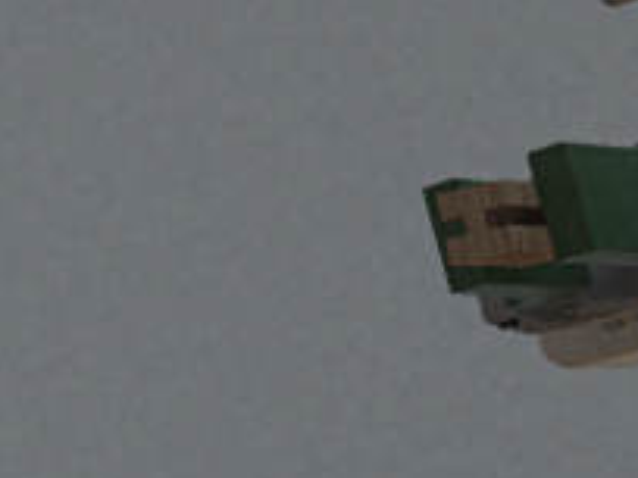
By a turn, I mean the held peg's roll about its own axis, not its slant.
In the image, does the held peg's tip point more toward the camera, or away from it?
toward
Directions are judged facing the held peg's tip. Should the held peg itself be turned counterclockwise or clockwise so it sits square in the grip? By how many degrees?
counterclockwise, 5 deg
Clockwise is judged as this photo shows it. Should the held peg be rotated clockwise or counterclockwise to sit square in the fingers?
counterclockwise
